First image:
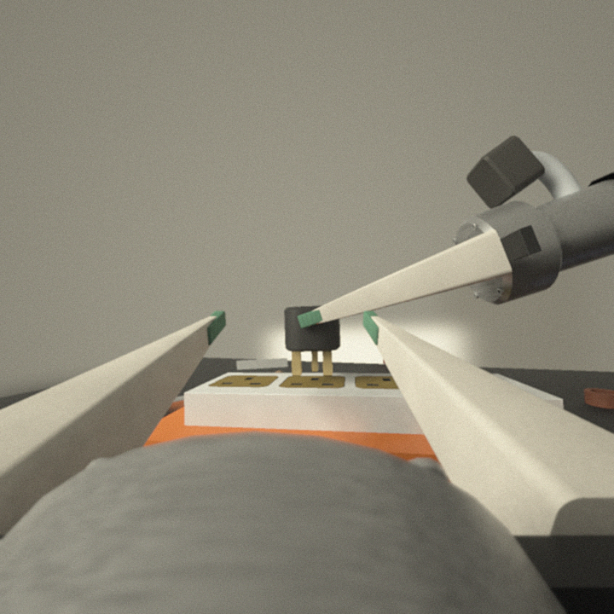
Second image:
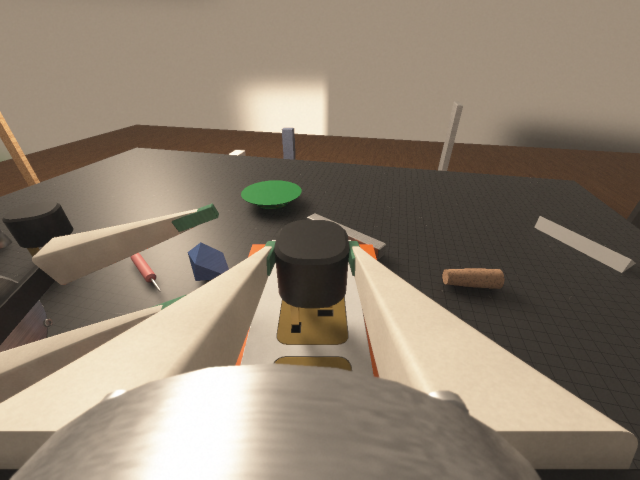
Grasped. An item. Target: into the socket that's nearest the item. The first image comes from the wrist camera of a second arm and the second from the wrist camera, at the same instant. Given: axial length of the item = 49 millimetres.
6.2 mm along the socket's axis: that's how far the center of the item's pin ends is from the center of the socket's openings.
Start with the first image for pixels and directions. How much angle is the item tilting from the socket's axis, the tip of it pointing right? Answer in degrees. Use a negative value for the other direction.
+0.1
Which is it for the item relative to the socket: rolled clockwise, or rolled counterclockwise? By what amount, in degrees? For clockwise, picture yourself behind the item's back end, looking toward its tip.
0.0°
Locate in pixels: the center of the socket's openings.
(313, 381)
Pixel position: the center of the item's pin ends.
(314, 372)
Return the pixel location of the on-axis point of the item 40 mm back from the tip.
(312, 318)
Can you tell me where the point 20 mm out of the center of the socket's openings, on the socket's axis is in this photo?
(312, 353)
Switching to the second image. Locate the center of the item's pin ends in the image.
(313, 306)
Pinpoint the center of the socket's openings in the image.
(313, 312)
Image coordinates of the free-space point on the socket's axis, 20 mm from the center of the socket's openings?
(312, 288)
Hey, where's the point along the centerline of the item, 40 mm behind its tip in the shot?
(312, 251)
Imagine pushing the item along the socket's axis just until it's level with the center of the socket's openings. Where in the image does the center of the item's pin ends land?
(313, 313)
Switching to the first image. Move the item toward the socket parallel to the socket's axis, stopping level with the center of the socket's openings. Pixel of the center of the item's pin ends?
(314, 381)
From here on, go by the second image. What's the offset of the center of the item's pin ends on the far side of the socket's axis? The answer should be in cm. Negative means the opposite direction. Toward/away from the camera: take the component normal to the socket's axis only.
0.0
